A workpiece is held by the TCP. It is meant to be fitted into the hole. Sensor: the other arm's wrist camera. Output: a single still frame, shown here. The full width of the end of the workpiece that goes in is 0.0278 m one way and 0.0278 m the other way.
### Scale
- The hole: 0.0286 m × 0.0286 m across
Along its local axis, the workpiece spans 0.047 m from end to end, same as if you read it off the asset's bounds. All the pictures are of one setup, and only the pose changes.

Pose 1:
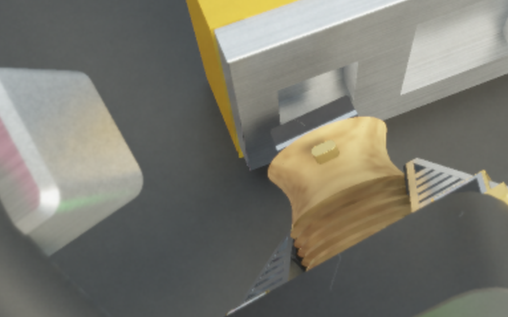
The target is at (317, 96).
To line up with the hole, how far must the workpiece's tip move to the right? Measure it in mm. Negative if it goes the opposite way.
5
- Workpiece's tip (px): (316, 127)
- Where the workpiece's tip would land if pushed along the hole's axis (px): (304, 101)

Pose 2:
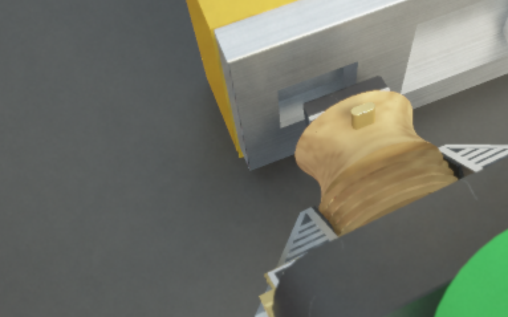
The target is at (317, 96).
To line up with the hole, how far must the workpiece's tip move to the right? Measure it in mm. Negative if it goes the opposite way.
-5
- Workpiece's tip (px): (342, 114)
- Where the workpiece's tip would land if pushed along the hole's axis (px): (331, 91)

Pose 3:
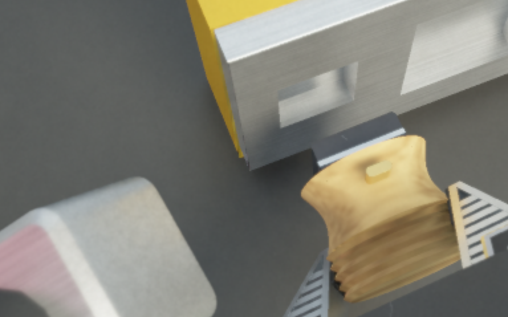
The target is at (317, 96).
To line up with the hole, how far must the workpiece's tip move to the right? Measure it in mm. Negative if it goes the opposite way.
-3
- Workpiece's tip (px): (350, 142)
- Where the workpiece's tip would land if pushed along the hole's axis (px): (321, 79)

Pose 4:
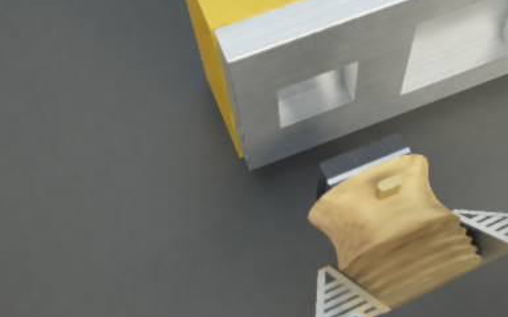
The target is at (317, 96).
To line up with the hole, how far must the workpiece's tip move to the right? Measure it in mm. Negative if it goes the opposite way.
-1
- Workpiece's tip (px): (354, 165)
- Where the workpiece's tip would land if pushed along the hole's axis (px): (319, 90)

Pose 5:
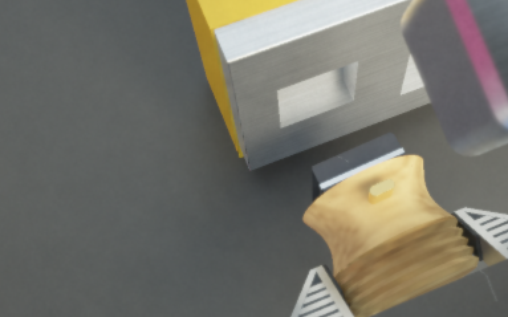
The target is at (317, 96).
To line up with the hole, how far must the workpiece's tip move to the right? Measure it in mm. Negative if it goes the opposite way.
0
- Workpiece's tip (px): (349, 165)
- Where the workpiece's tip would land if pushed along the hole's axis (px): (313, 88)

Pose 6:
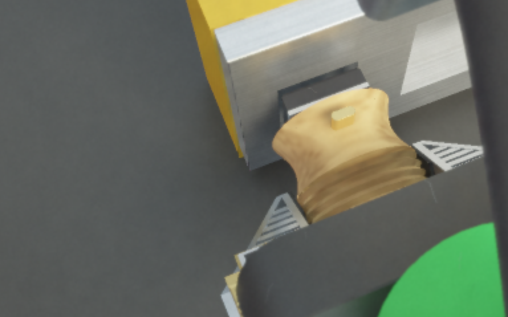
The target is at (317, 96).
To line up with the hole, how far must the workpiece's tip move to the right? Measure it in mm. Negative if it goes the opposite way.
0
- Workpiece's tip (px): (319, 99)
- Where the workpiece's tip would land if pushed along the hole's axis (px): (317, 96)

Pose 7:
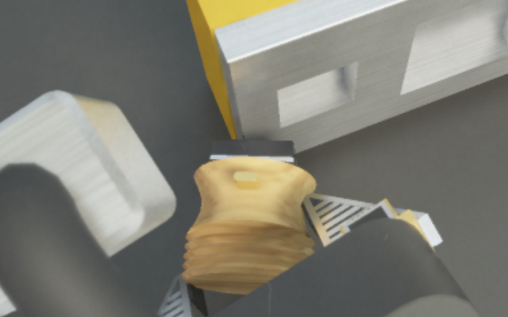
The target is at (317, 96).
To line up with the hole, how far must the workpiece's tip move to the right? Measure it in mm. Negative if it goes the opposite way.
28
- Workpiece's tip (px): (257, 156)
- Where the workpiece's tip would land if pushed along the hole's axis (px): (251, 141)

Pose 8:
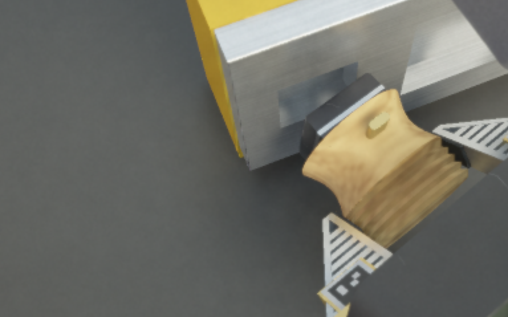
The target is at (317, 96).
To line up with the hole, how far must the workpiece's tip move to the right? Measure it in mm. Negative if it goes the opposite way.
-2
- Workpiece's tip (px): (331, 112)
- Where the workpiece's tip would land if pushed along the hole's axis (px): (323, 95)
